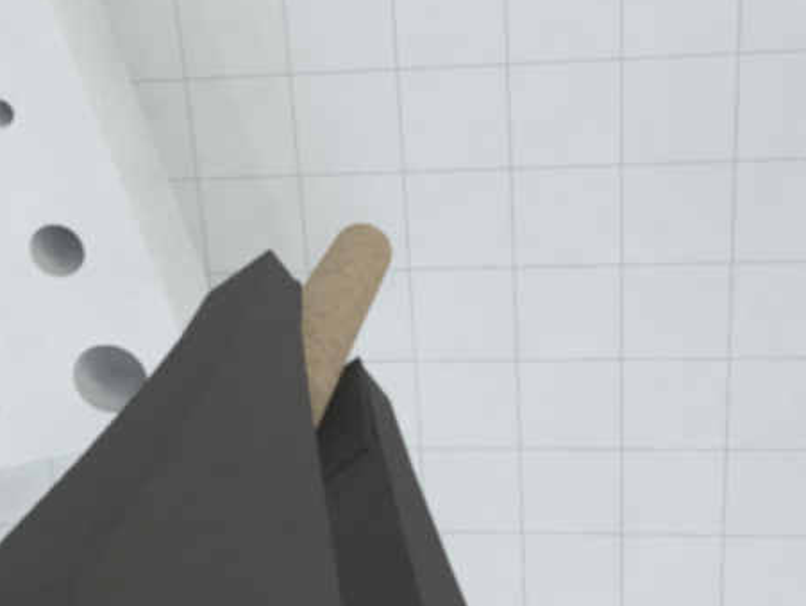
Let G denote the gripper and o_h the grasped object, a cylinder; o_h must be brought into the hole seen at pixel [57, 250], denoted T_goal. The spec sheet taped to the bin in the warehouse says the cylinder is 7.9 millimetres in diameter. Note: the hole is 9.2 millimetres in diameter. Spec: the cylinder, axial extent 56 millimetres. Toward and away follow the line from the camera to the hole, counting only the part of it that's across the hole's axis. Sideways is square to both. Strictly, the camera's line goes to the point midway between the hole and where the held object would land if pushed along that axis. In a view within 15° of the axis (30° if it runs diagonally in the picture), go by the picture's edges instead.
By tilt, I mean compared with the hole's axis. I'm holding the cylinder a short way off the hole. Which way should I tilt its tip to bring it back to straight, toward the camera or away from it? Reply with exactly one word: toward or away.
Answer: toward
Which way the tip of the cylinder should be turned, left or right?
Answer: It should be turned to the left.
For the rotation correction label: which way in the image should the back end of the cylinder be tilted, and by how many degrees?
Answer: Right, 6°
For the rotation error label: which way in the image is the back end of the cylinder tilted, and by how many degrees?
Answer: Left, 6°
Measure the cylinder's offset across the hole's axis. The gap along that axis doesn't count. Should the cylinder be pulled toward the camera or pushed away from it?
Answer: pushed
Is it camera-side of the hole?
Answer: Yes.
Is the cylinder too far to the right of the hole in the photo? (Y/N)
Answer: Y
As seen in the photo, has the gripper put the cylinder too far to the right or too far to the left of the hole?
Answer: It has put it too far to the right.
